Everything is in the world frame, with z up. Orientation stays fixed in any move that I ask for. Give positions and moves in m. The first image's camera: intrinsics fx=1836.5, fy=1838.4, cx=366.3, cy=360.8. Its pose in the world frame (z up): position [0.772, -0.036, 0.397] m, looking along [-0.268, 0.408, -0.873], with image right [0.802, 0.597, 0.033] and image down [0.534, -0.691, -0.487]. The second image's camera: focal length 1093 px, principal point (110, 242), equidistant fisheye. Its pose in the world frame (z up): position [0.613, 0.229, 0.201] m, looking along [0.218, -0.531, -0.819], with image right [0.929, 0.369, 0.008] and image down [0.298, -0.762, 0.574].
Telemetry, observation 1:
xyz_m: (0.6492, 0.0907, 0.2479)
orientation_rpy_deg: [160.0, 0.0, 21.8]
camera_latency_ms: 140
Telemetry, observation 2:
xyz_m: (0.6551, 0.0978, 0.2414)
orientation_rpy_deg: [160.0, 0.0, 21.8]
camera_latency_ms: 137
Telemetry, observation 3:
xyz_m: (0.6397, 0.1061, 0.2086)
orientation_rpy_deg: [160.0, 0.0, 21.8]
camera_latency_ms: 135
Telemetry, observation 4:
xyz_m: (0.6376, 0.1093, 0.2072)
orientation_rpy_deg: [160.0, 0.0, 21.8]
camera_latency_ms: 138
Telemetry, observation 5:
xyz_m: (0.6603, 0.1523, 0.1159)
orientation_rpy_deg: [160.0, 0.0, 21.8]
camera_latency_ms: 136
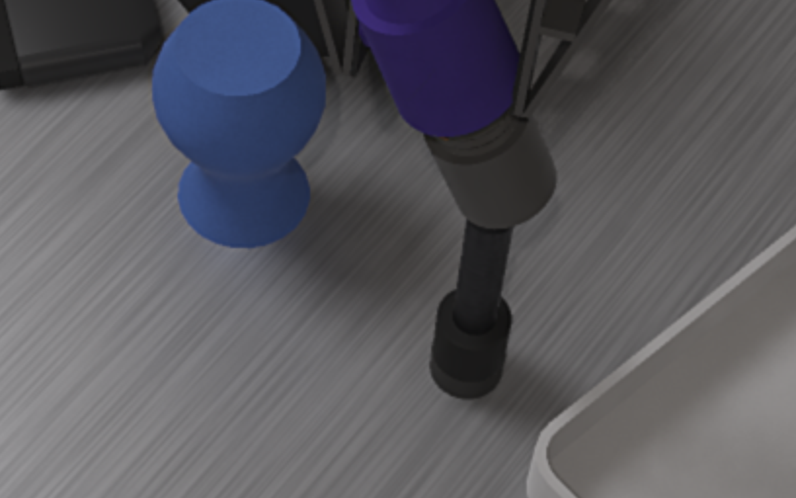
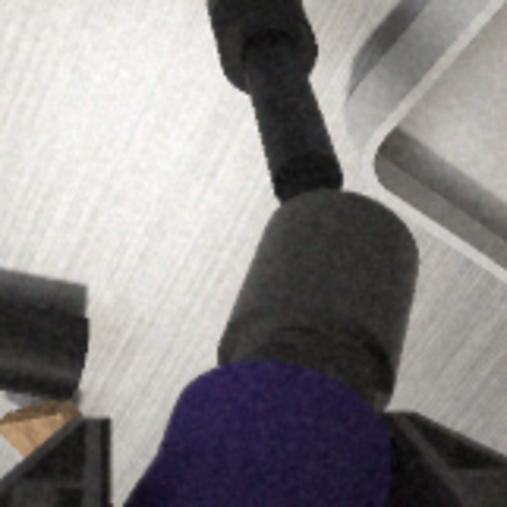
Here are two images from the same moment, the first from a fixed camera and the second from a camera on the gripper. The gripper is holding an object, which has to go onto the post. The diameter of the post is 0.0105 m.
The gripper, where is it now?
(0.6603, 0.1523, 0.1159)
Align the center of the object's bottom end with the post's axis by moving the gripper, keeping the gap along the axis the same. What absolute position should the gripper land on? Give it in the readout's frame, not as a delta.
(0.6574, 0.1535, 0.1159)
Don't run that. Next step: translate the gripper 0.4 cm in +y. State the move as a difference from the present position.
(0.0000, 0.0040, 0.0000)
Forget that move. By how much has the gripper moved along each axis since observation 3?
(0.0206, 0.0462, -0.0927)
